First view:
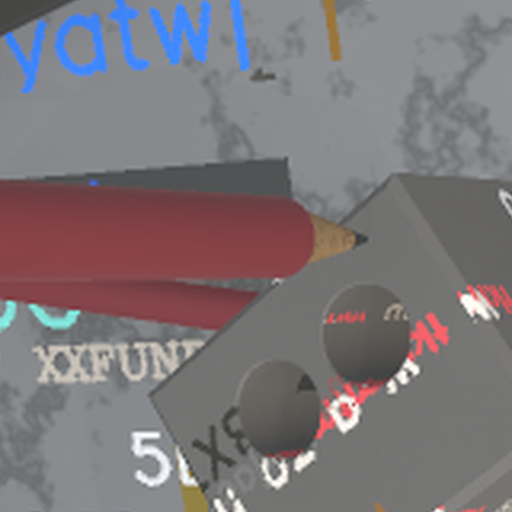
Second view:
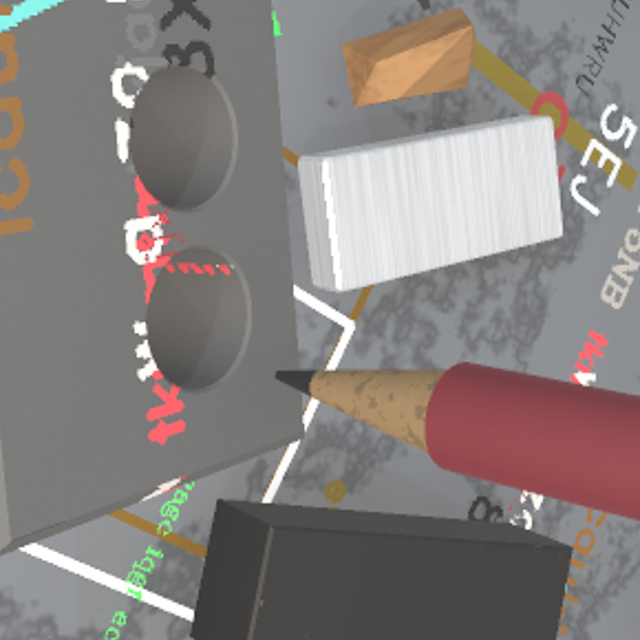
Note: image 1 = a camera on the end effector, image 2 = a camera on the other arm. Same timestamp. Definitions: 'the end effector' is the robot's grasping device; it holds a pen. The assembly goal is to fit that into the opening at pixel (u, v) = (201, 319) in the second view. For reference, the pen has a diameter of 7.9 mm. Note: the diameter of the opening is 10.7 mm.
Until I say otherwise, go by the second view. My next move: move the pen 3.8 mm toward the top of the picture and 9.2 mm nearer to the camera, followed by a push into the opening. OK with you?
No. Swing the pen's back end 5 degrees toward the top of the picture and 2 degrees further from the camera, pivoting on its leading end. Then make that move, and slide it straight in.
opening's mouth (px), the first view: (364, 335)
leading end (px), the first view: (364, 239)
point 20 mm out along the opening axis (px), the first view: (252, 341)
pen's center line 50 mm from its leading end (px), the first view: (88, 232)
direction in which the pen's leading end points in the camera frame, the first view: [0.53, 0.01, 0.85]
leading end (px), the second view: (278, 375)
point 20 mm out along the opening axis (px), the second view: (415, 335)
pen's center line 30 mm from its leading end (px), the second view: (600, 448)
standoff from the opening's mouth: 0.2 mm
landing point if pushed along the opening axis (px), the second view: (276, 375)
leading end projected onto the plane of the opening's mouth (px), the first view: (365, 239)
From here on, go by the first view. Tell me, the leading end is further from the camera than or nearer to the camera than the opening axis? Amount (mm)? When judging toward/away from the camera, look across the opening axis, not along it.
nearer, 0.3 mm
